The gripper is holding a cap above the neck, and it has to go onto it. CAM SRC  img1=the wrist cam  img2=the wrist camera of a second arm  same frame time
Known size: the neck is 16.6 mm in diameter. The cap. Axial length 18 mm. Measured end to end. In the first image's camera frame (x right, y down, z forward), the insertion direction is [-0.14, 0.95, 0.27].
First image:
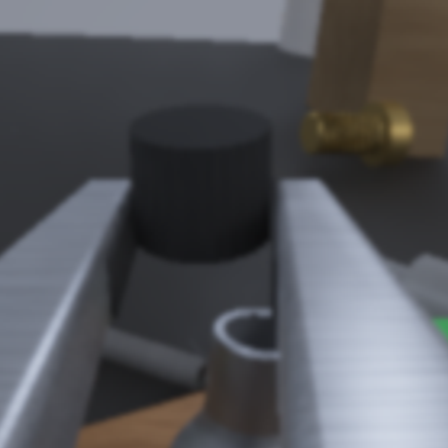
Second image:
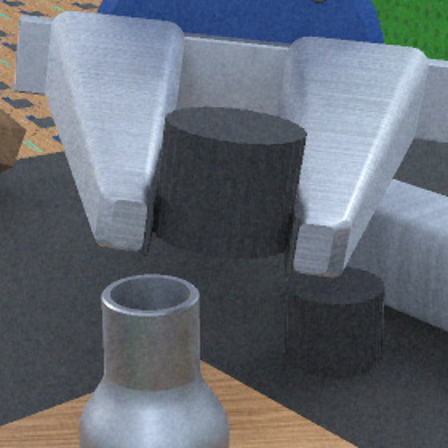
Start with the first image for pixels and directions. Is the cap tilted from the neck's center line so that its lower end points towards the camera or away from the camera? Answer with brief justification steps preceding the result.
Lower end at (202, 234)
10 mm back along its center line: (201, 175)
If it were straight, that would be at (210, 175)
The difference has a component of 1.3 px towards the camera
At about 1.98 px/mm, that's 1.3 / 1.98 = 0.7 mm
Its upper end leans asin(0.7 / 10) = 4° that way, so its lower end points away from the camera
Answer: Away
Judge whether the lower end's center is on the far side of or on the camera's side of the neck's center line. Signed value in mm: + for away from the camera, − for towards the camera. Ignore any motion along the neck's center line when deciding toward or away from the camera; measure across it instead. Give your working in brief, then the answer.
The first image: lower end at (202, 234), neck at (265, 332)
The second image: lower end at (219, 234), neck at (150, 293)
Let g be the gap along the axis, d the offset away from the first image's camera, and s the offset to the right in the first image
s ≈ -12.0 mm
In the first image it looks 14.0 mm out along the axis: 0.89 g + 0.45 d + 0.02 s = 14.0
In the second image it looks 9.2 mm out along the axis: 0.91 g - 0.41 d + 0.05 s = 9.2
Solving: g = 13.2 mm, d = 5.5 mm
Answer: 5.5
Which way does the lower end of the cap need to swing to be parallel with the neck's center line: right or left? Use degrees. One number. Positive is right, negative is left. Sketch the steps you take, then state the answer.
Lower end at (202, 234)
10 mm back along its center line: (201, 175)
If it were straight, that would be at (210, 175)
The difference has a component of 8.7 px left
At about 6.39 px/mm, that's 8.7 / 6.39 = 1.4 mm
Its upper end leans asin(1.4 / 10) = 8° that way, so its lower end points right
Answer: -8
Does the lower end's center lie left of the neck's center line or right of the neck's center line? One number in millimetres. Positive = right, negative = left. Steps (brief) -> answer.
Lower end at (202, 234), neck at (265, 332)
Gap along the axis ≈ 13.2 mm
Pushed straight on, it lands at (193, 307)
Its miss has a component of 74.1 px left
Scale that way ≈ 6.17 px/mm
Offset = 74.1 / 6.17 = 12.0 mm
Answer: -12.0
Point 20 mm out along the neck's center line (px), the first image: (283, 216)
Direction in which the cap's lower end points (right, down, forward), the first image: [0.00, 0.94, 0.33]
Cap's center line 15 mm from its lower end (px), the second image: (232, 145)
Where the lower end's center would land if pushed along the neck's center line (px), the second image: (219, 308)
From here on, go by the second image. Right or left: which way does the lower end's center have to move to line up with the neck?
Left
